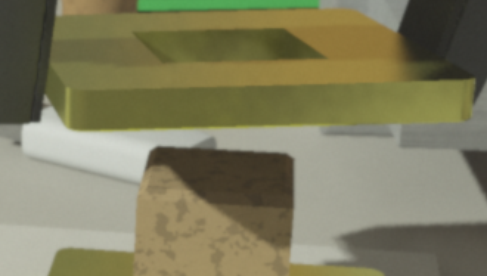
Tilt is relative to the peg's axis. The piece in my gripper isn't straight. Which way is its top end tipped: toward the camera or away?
Away from the camera.

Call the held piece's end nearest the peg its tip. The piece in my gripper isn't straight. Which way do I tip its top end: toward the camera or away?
Toward the camera.

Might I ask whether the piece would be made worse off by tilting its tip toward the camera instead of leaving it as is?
Yes
